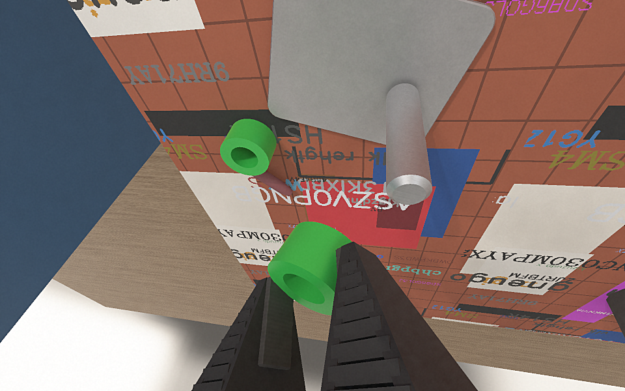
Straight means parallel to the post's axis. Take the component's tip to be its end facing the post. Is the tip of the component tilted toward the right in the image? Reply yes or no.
yes

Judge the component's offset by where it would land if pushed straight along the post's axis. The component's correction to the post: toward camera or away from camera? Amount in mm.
Toward camera, 18 mm.

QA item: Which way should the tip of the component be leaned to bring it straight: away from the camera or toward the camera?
The tip should be leaned 5.0° toward the camera.

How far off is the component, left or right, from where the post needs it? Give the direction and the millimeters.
26 mm left
